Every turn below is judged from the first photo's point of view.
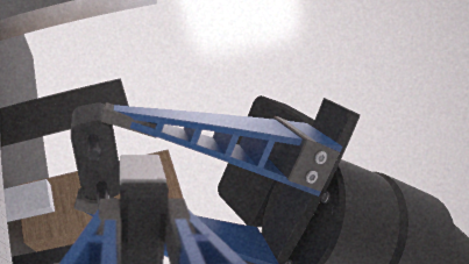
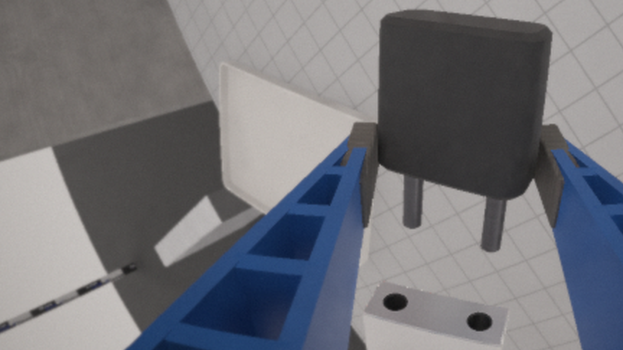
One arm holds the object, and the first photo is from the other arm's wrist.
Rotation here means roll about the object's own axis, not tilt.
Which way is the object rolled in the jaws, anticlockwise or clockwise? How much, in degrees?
anticlockwise, 25.9°
